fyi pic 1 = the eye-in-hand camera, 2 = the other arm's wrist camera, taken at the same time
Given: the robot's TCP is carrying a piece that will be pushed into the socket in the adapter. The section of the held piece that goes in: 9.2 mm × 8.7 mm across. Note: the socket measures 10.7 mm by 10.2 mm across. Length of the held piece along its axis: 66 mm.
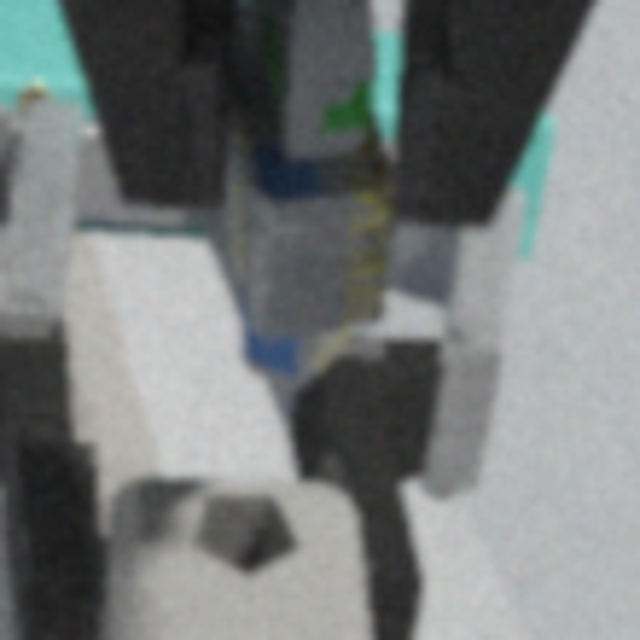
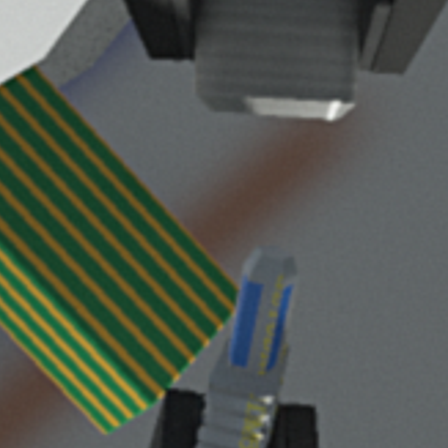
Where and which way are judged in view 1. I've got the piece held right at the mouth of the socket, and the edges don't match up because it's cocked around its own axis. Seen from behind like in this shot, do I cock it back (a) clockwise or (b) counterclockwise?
a

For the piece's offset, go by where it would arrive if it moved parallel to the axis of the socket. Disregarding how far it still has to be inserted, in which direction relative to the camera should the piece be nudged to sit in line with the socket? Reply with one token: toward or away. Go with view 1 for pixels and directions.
toward

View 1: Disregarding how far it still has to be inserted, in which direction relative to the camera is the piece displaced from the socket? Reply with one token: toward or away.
away

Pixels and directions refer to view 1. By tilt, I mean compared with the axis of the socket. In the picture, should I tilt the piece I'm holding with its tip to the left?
Yes

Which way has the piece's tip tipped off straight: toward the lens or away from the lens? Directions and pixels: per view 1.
Away from the lens, by 10.6°.

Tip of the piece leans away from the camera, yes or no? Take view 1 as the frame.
Yes
